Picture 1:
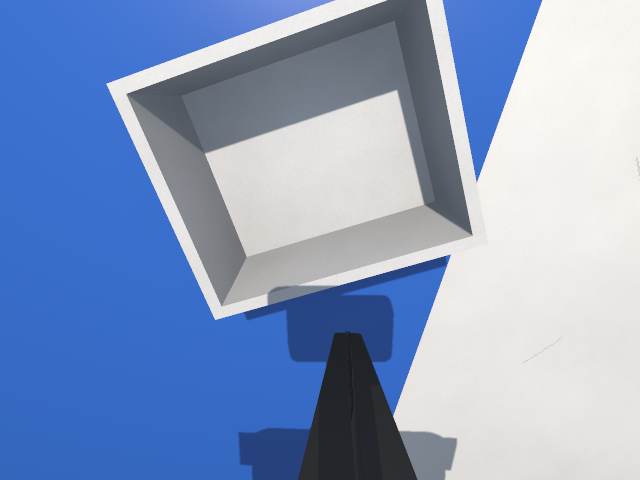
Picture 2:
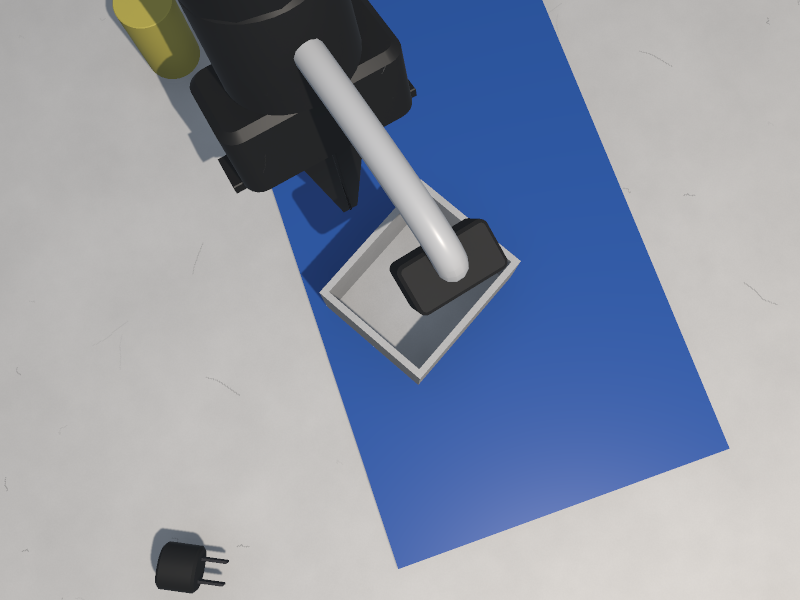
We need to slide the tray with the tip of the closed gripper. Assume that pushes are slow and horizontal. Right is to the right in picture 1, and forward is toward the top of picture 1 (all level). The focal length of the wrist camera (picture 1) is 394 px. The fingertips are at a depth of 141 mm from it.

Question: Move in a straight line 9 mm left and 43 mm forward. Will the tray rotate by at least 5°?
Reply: No

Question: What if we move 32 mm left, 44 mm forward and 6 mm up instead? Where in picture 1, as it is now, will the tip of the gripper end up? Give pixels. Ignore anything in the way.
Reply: (246, 226)

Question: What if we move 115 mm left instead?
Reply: (28, 336)

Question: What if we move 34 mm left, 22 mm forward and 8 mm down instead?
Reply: (252, 272)

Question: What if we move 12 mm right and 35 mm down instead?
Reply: (370, 293)
